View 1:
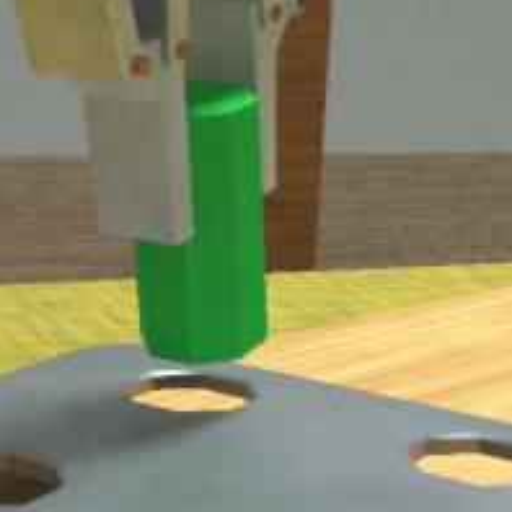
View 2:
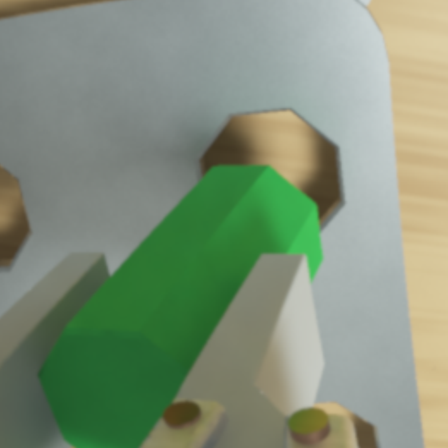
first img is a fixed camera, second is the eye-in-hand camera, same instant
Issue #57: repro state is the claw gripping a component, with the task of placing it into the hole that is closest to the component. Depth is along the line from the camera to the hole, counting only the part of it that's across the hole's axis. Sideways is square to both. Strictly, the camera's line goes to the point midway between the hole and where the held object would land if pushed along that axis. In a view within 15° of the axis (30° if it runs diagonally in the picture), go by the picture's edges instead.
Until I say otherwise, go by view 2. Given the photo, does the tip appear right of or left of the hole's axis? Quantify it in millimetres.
0.1 mm left
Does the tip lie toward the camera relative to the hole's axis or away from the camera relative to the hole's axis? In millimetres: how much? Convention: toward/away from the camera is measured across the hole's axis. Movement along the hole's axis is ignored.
5.5 mm away
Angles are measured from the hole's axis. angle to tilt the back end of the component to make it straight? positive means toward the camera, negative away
+5°
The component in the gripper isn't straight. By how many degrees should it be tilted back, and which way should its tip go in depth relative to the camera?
5°, tip away from the camera
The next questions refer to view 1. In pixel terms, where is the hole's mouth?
(190, 389)
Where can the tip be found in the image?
(204, 339)
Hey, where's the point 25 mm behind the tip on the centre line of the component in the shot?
(198, 247)
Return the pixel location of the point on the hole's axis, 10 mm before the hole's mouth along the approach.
(192, 352)
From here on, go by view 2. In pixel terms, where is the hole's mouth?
(269, 182)
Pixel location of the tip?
(253, 230)
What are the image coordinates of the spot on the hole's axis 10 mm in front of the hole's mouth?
(263, 199)
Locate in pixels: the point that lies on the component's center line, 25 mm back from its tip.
(212, 289)
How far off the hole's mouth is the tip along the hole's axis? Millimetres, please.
15.0 mm
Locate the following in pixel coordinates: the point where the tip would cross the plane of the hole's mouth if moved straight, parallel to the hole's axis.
(262, 203)
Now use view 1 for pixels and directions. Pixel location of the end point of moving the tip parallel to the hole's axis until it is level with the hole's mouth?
(201, 395)
